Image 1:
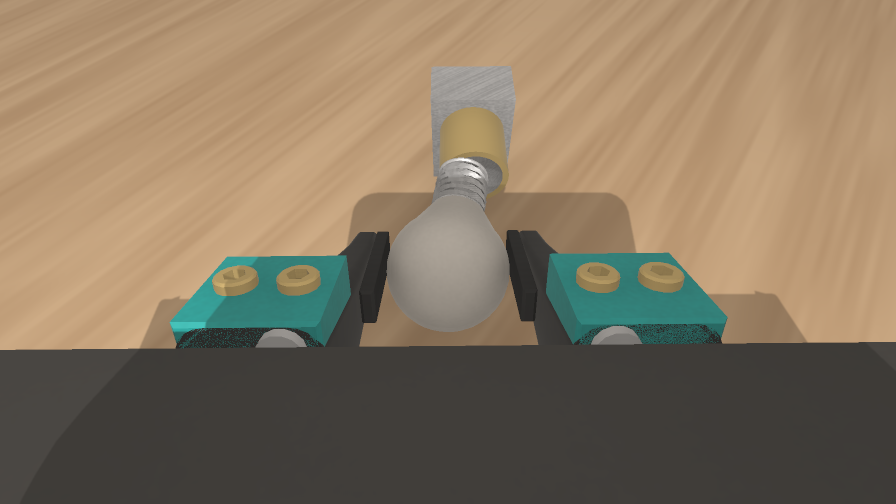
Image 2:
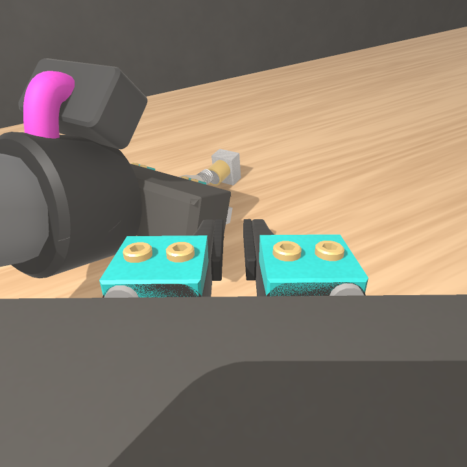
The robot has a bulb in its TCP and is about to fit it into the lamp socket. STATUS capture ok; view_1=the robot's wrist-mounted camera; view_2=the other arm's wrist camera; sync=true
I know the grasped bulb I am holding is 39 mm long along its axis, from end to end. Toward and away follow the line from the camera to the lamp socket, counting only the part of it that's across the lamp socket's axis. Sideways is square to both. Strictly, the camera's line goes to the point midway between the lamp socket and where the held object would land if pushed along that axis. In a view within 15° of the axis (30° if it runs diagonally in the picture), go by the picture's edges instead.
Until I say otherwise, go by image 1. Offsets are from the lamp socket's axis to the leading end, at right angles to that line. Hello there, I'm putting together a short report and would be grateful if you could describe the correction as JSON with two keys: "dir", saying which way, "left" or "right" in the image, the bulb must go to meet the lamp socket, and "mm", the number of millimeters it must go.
{"dir": "right", "mm": 2.5}
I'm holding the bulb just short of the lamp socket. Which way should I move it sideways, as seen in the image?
Right.
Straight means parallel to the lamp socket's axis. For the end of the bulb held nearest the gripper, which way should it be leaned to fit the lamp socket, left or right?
right
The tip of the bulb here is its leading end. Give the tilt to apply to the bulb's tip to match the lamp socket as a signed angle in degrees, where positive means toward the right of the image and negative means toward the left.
-8°
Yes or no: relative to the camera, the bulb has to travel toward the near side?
No
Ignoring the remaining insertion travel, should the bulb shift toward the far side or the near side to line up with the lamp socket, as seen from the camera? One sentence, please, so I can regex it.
It should shift toward the far side.
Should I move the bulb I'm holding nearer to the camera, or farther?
I should move it farther.
